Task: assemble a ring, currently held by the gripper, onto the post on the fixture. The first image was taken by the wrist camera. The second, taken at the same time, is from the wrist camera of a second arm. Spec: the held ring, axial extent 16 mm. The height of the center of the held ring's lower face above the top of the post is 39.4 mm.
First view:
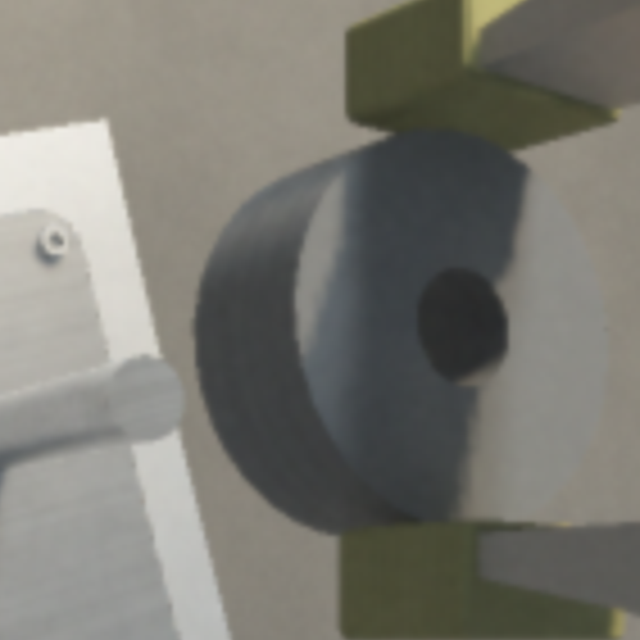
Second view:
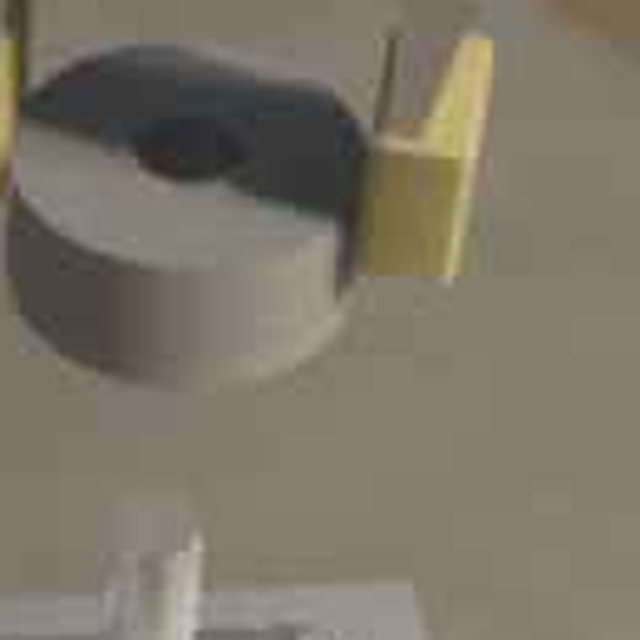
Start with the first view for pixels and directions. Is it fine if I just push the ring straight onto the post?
Yes. It's lined up and straight, so guide it straight on.

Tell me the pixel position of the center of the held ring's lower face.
(353,351)

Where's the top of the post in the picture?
(147,398)

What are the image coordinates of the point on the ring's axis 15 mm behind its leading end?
(454,328)

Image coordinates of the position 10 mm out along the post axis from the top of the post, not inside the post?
(192,387)

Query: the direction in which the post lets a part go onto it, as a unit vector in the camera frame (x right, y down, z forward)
[-0.66, -0.01, 0.75]

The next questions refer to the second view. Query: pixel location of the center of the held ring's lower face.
(177,271)

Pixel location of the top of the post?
(159,523)

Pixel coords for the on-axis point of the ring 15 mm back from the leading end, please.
(186,160)

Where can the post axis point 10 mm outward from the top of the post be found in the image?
(163,463)

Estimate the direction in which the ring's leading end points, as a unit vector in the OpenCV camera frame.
[0.02, 0.72, 0.69]

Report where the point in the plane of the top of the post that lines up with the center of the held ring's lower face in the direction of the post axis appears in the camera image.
(158,524)

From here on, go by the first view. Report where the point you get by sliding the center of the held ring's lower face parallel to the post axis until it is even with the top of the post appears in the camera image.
(148,398)
